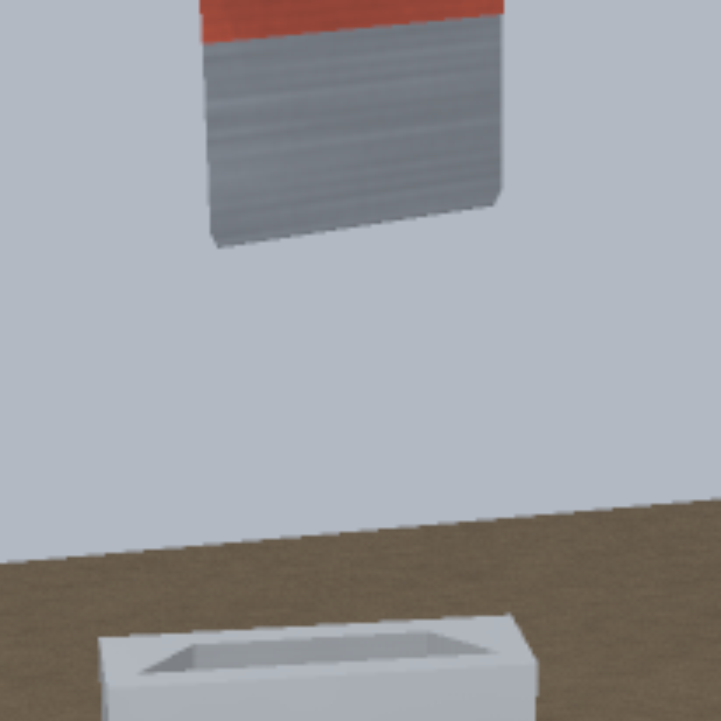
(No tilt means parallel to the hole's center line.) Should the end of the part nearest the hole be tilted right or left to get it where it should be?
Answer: left
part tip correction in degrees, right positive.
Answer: -2
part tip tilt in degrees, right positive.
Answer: 2
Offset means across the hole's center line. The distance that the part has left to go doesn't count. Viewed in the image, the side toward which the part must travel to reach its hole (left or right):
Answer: Left
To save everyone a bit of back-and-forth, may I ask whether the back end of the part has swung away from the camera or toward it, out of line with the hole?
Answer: Away
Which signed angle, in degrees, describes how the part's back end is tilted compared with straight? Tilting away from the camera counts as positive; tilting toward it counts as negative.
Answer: +4°
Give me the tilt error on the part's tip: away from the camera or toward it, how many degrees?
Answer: Toward the camera, 4°
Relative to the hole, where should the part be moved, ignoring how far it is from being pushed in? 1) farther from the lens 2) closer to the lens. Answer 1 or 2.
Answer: 2
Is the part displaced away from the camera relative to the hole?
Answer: Yes
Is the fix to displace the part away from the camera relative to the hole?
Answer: No
